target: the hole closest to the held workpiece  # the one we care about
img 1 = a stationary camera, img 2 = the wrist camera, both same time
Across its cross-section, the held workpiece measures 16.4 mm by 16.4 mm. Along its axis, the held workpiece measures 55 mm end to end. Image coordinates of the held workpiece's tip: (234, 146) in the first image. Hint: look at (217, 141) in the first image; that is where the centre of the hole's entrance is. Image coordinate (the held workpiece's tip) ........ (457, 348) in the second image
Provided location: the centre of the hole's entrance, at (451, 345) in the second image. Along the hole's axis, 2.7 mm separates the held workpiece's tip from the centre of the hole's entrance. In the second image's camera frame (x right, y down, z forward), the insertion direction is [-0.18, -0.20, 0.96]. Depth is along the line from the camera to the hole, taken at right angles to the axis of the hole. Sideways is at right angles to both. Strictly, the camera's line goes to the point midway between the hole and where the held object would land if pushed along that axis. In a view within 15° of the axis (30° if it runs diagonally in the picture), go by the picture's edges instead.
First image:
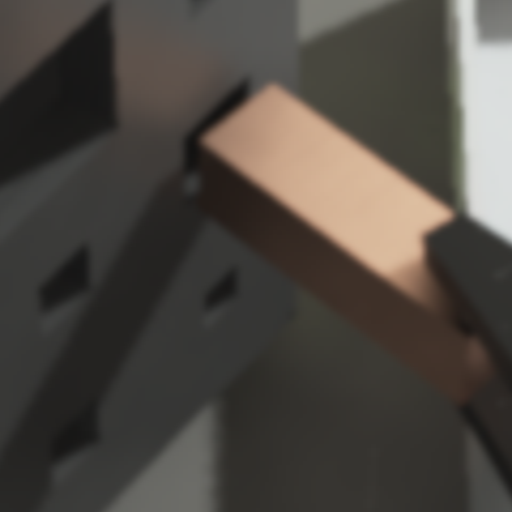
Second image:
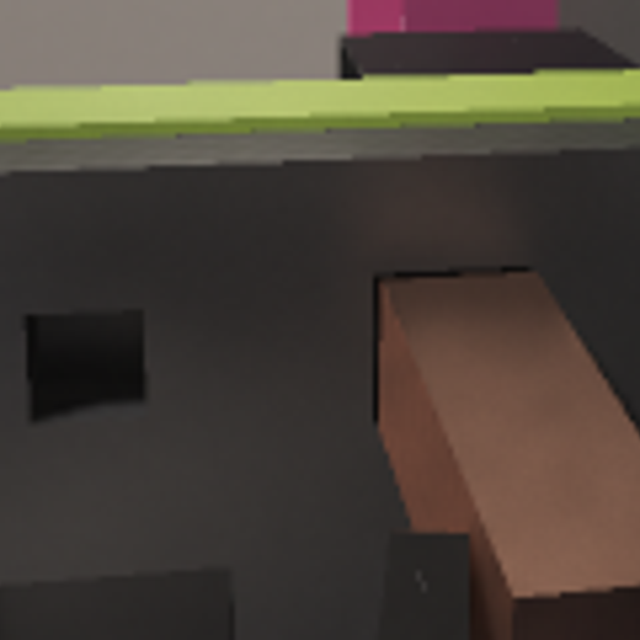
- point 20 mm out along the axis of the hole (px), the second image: (484, 423)
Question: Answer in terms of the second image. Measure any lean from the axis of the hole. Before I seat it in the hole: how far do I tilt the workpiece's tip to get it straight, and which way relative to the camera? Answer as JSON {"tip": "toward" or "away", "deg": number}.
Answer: {"tip": "away", "deg": 6}
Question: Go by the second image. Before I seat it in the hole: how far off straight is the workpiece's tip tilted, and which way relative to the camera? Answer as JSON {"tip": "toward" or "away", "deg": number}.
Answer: {"tip": "toward", "deg": 6}
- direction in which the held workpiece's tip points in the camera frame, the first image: [-0.73, -0.55, 0.40]
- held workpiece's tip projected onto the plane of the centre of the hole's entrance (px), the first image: (220, 138)
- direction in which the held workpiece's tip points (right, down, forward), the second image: [-0.23, -0.29, 0.93]
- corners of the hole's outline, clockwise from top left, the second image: (372, 274), (530, 266), (528, 414), (373, 424)
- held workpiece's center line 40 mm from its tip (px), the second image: (561, 568)
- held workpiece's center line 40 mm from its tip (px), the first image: (426, 288)
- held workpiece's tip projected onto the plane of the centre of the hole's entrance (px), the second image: (453, 338)
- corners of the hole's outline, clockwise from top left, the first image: (183, 136), (249, 73), (250, 145), (185, 208)
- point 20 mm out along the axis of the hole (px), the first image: (320, 199)
